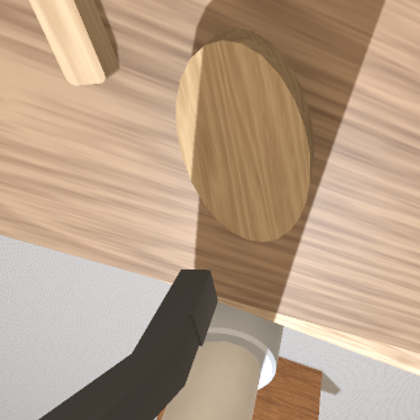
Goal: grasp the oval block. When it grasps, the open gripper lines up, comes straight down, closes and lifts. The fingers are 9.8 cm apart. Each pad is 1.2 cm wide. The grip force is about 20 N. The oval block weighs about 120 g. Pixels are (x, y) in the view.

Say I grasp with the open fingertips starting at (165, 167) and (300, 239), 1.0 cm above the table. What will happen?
It slips out as the fingers close.
